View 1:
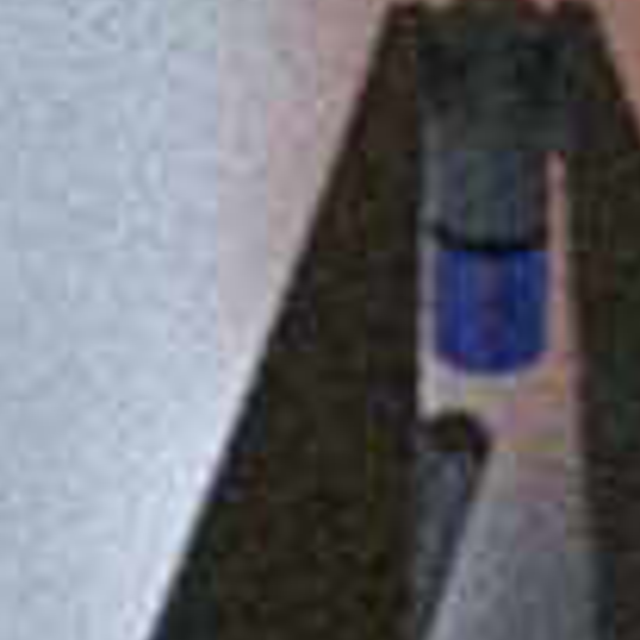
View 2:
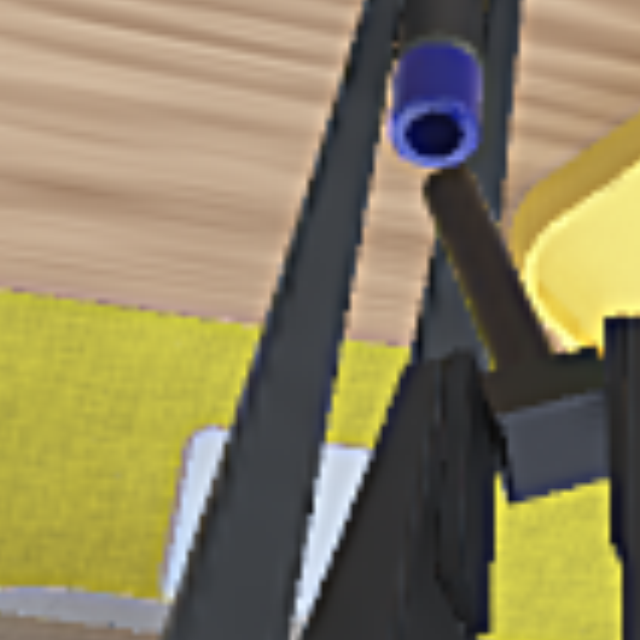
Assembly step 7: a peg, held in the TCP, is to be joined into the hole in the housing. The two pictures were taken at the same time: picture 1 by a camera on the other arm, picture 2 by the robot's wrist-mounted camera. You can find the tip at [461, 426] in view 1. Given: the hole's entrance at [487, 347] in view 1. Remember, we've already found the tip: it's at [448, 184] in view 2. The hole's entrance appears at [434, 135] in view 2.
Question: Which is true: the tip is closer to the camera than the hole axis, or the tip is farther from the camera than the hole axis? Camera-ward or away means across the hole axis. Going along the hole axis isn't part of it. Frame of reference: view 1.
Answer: Closer
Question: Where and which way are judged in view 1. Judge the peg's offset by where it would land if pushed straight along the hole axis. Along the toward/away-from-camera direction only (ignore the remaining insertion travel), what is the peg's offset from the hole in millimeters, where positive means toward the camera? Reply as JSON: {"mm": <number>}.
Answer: {"mm": 1.4}
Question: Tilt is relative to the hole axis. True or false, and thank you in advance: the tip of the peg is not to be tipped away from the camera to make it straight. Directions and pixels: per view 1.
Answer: False
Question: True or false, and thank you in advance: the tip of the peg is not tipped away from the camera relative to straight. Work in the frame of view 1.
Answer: True
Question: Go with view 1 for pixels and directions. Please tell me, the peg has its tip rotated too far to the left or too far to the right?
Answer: Too far to the right.
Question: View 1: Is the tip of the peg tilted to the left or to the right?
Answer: The tip is tilted to the right.
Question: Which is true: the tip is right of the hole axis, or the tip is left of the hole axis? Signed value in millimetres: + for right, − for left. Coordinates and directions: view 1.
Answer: -1.6
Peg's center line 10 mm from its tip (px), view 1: [422, 546]
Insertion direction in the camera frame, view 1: [0.01, -0.96, -0.29]
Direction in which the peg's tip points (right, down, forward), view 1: [0.26, -0.88, -0.39]
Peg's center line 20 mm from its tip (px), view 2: [507, 321]
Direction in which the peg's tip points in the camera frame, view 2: [-0.27, -0.60, 0.75]
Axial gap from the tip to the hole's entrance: 4.9 mm
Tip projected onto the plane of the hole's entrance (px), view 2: [449, 150]
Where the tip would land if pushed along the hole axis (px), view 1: [462, 358]
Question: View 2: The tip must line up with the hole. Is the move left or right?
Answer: Left
